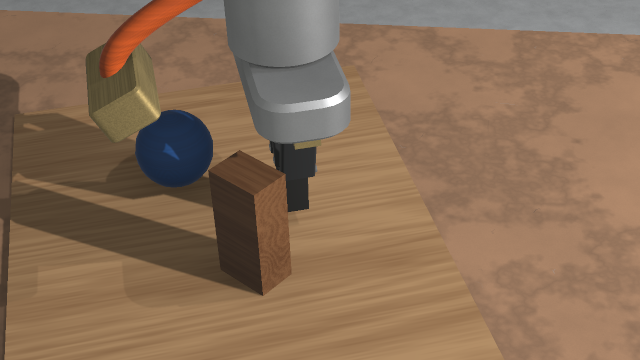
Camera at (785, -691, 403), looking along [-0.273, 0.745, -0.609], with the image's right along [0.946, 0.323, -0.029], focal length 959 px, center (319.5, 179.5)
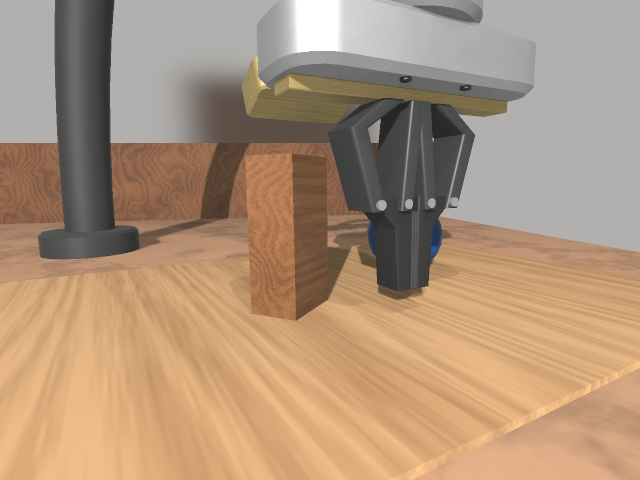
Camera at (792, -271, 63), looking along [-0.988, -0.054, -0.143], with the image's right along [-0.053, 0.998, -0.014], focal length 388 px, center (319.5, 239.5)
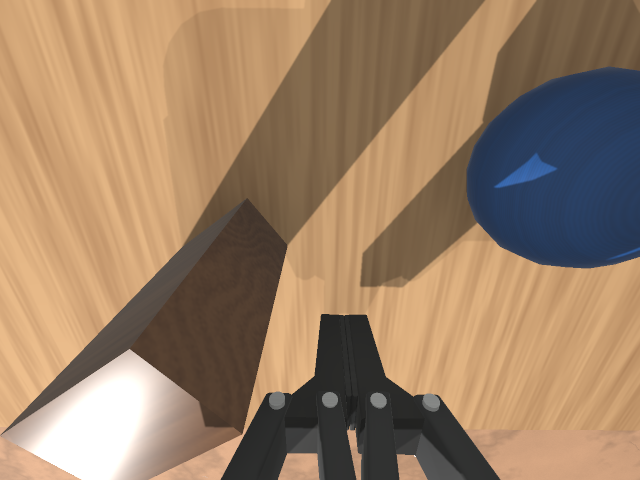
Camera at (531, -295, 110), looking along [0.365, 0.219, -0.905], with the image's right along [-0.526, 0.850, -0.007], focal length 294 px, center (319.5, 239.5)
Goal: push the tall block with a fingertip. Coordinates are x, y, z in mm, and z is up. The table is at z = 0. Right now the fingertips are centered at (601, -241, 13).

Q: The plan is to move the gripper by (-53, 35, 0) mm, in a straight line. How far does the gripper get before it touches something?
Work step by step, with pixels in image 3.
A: Path of the gripper's tip: (343, 330) to (494, 278)
Height above the table: 13 mm to 13 mm
Nothing is in the way.
Answer: All the way

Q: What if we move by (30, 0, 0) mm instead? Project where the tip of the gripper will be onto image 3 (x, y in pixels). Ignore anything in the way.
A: (306, 373)
